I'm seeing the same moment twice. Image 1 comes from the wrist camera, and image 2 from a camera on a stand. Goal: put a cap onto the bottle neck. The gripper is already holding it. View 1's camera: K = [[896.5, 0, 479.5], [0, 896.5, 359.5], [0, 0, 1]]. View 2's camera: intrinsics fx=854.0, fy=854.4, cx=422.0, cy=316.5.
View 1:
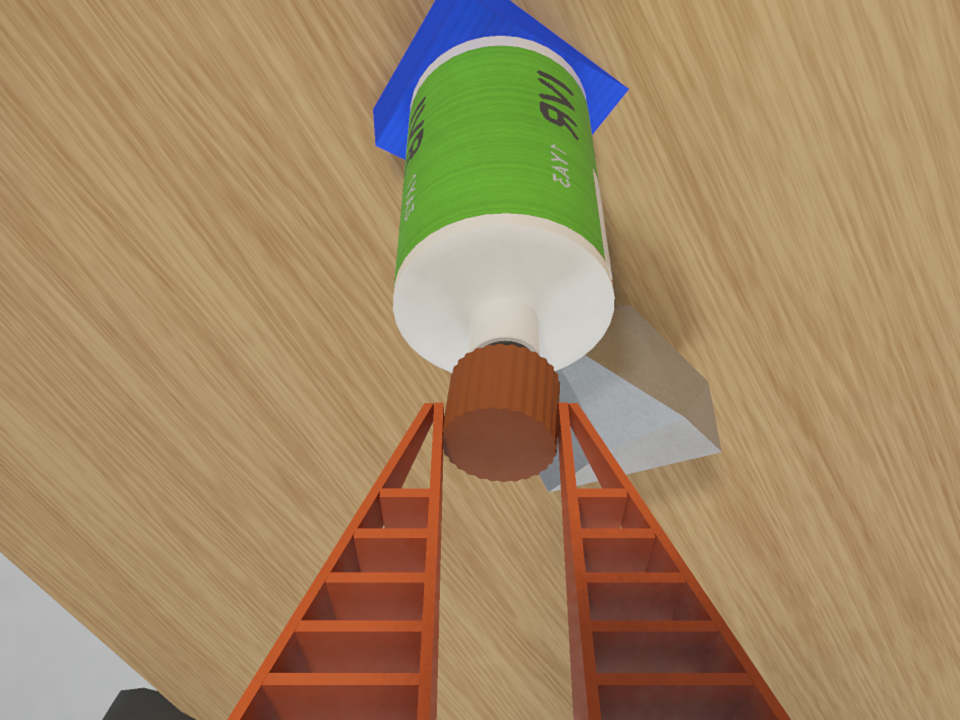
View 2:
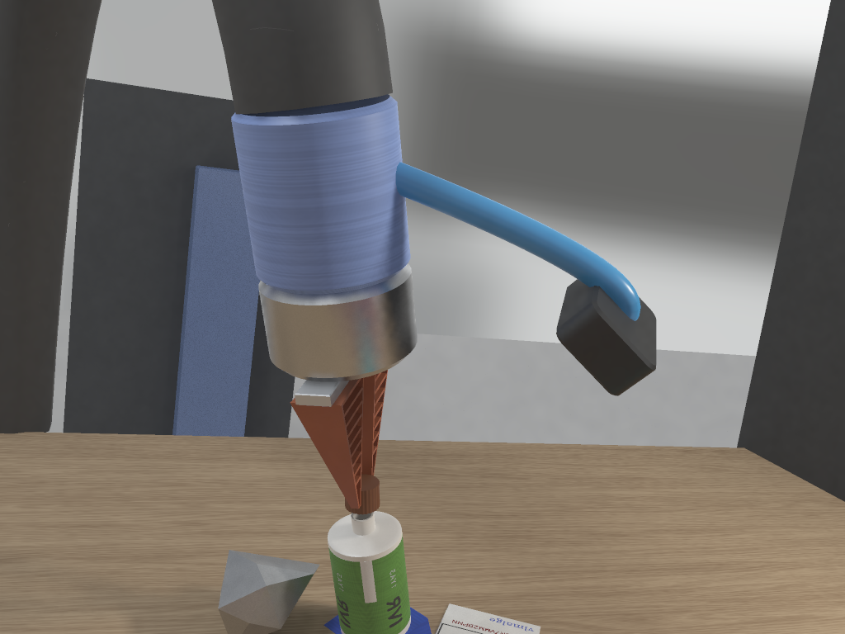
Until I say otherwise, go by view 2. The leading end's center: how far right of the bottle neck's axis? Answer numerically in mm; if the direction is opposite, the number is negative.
0.7

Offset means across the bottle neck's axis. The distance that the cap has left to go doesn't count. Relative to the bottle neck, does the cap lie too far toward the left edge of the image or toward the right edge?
It lies too far toward the right edge.

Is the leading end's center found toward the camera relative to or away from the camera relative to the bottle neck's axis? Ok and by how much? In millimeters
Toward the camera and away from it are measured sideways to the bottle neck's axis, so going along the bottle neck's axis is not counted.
0.2 mm toward

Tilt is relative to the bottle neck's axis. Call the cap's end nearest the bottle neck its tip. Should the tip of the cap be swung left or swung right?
It should be swung right.

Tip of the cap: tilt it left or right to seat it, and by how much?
Right by 5°

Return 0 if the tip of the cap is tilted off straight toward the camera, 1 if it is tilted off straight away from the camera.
0

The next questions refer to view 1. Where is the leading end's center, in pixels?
x=505, y=383

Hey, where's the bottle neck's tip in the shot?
x=504, y=360

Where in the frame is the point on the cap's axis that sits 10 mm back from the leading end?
x=500, y=427

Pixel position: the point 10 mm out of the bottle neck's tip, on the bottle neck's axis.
x=505, y=405

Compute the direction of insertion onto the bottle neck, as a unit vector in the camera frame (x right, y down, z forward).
[0.00, -0.75, 0.66]

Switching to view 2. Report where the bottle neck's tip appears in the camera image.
x=362, y=514

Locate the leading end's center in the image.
x=362, y=505

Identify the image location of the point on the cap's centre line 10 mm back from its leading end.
x=362, y=488

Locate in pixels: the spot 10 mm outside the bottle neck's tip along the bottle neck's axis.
x=360, y=498

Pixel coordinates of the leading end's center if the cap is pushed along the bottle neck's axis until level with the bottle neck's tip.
x=363, y=514

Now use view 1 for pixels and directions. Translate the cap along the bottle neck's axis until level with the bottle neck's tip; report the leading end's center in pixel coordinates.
x=504, y=357

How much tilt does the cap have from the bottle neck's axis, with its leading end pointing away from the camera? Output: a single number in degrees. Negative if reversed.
4

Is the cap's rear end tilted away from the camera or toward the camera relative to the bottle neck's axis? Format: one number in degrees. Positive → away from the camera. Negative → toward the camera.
-4
